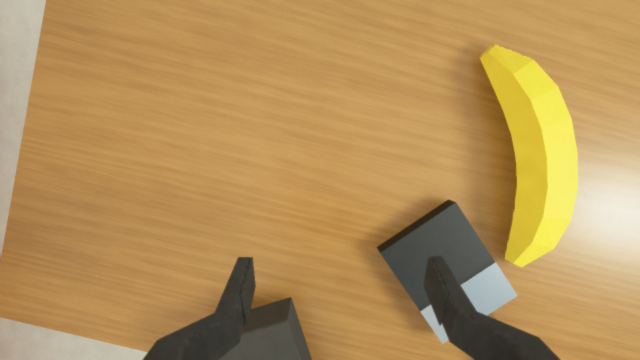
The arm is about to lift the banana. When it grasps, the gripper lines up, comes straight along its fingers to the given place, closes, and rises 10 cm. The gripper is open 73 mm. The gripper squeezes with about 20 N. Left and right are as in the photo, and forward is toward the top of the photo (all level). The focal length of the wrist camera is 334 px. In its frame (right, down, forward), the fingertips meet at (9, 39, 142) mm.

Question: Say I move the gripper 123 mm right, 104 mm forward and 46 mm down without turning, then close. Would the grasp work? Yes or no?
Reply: No

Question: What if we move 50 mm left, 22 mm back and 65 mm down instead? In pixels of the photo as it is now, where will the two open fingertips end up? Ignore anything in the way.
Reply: (193, 267) and (310, 267)

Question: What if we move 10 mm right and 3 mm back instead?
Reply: (279, 278) and (449, 278)

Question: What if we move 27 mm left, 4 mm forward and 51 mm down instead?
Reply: (224, 231) and (351, 231)

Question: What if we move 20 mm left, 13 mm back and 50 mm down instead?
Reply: (235, 261) and (361, 261)

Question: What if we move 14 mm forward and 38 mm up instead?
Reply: (230, 272) and (466, 271)

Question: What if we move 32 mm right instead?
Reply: (330, 271) and (500, 270)

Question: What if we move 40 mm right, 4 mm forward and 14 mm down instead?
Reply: (345, 250) and (500, 250)

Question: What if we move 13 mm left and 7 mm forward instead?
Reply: (223, 256) and (395, 255)
